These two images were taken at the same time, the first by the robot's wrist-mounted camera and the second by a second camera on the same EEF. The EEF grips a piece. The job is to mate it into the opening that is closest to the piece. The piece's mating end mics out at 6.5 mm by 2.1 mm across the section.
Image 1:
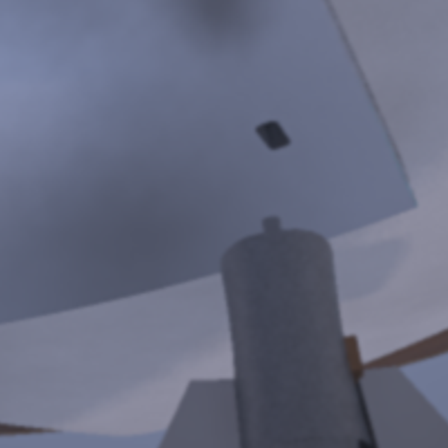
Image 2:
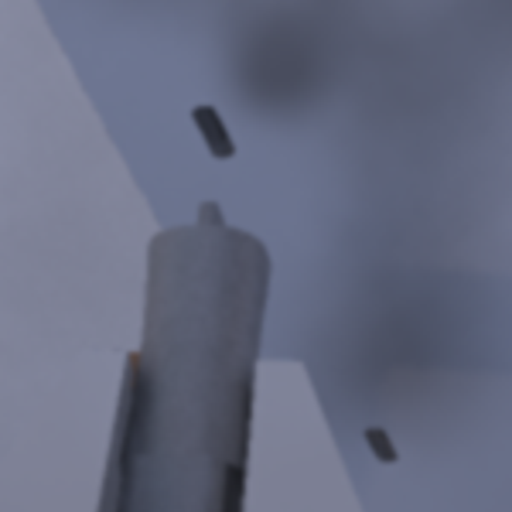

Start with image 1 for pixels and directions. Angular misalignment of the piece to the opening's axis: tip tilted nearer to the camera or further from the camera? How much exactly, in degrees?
Further, 18°

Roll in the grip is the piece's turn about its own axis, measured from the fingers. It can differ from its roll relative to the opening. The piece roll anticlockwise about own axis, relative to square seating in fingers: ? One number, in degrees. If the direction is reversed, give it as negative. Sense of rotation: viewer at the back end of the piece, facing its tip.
+10

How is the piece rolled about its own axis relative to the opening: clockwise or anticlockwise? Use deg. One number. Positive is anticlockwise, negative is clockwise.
-16

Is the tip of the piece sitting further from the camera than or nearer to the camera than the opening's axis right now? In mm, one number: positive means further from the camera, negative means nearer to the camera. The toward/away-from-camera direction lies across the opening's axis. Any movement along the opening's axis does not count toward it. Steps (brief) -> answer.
Image 1: tip at (272, 234), opening at (273, 135)
Image 2: tip at (214, 218), opening at (213, 132)
Let g be the gap along the axis, d the offset away from image 1's camera, and s the offset to the right in image 1
s ≈ -2.7 mm
In image 1 it looks 11.0 mm out along the axis: 0.87 g + 0.49 d + 0.01 s = 11.0
In image 2 it looks 8.4 mm out along the axis: 0.61 g - 0.69 d + 0.39 s = 8.4
Solving: g = 13.6 mm, d = -1.7 mm
=> -1.7

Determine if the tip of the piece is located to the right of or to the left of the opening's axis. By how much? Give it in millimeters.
Left, 2.7 mm
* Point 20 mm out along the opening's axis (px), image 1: (309, 284)
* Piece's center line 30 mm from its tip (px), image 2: (185, 486)
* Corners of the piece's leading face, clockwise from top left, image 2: (197, 201), (217, 200), (229, 234), (210, 235)
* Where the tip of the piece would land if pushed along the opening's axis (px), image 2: (240, 143)
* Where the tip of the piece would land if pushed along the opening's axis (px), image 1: (250, 134)

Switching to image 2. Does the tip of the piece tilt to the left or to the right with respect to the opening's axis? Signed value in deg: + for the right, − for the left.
-11

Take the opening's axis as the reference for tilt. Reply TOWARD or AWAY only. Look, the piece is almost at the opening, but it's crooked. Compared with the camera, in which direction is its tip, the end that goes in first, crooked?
TOWARD

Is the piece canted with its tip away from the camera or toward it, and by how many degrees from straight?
Tip toward the camera, 14°
